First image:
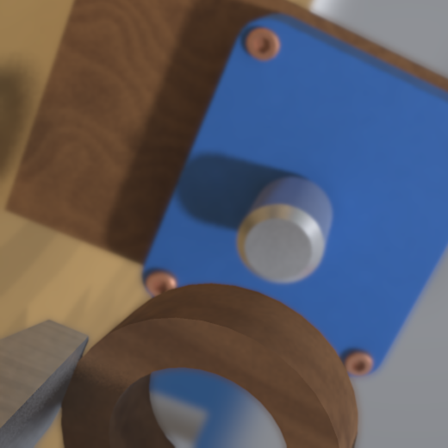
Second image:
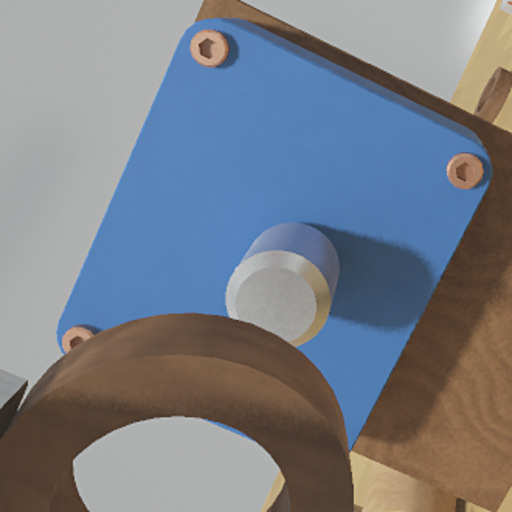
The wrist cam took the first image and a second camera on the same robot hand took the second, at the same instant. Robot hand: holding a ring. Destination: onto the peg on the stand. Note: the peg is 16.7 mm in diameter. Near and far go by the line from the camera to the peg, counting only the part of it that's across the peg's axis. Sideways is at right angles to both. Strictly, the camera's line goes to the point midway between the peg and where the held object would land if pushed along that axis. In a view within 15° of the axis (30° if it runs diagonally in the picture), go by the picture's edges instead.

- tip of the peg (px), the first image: [278, 249]
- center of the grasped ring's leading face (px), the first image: [229, 403]
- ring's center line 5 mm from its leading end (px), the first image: [210, 432]
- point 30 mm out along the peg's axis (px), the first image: [236, 348]
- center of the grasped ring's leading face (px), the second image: [184, 461]
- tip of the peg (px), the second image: [275, 305]
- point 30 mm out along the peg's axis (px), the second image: [227, 411]
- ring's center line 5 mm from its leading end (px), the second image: [177, 496]
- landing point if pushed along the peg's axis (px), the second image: [264, 301]
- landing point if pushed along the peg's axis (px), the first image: [287, 252]
